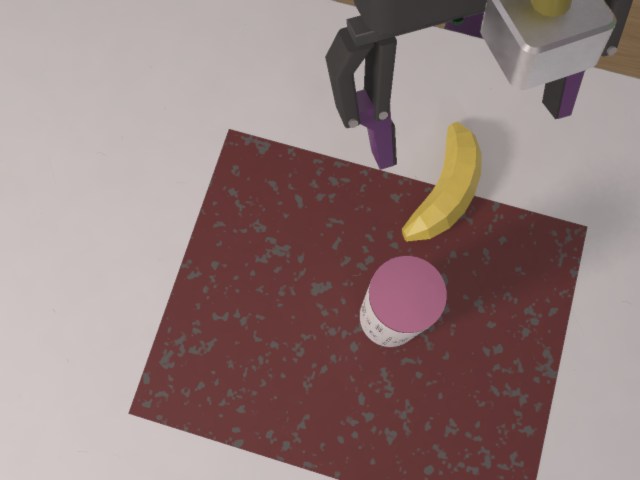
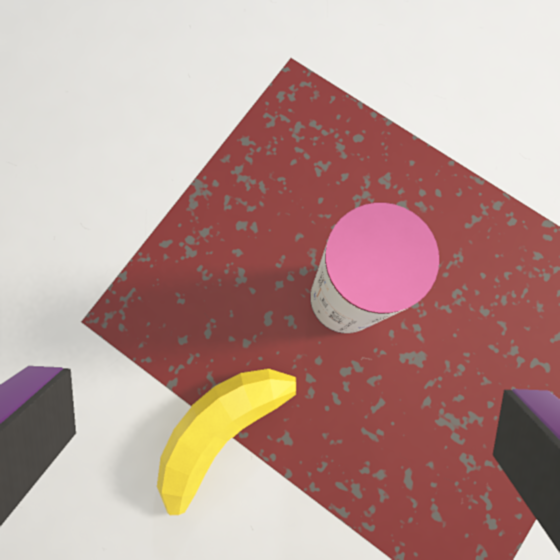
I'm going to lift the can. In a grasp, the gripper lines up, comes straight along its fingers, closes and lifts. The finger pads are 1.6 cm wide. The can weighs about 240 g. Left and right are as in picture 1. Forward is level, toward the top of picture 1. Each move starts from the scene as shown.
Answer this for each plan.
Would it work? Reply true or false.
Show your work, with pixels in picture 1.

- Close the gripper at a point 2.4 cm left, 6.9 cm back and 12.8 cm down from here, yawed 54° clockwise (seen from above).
Open fingertips: (353, 256) and (454, 332)
Their height above the table: 11.4 cm
Way in: clear.
The fingers overlap it by 2.6 cm from their tips.
Width at the pads: 5.2 cm
Once gripped, the pads press on it head-on.
Weight: about 240 g
Center of mass: (397, 306)
The pads can hold that.
Answer: true

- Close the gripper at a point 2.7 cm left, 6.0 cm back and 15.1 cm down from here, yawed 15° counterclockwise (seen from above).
Open fingertips: (344, 317) and (444, 256)
Their height above the table: 9.1 cm
Way in: clear.
The fingers overlap it by 4.5 cm from their tips.
Width at the pads: 5.0 cm
Once gripped, the pads press on it about 15° from head-on.
Weight: about 240 g
Center of mass: (397, 306)
The pads can hold that.
Answer: true

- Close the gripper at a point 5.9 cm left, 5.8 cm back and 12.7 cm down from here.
Open fingertips: (295, 296) and (414, 261)
Their height above the table: 11.4 cm
Way in: a finger hits the can at (418, 259).
Answer: false

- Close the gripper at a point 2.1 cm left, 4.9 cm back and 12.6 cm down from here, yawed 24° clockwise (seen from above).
Open fingertips: (344, 259) and (469, 274)
Their height above the table: 11.5 cm
Way in: clear.
The fingers overlap it by 1.8 cm from their tips.
They meet a corner or a slope.
That's too steep for friction to hold.
Answer: false

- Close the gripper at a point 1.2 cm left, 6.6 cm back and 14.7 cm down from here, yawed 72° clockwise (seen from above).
Open fingertips: (380, 246) and (453, 344)
Their height above the table: 9.5 cm
Way in: clear.
The fingers overlap it by 4.1 cm from their tips.
Width at the pads: 5.0 cm
Once gripped, the pads press on it about 15° from head-on.
Weight: about 240 g
Center of mass: (397, 306)
The pads can hold that.
Answer: true
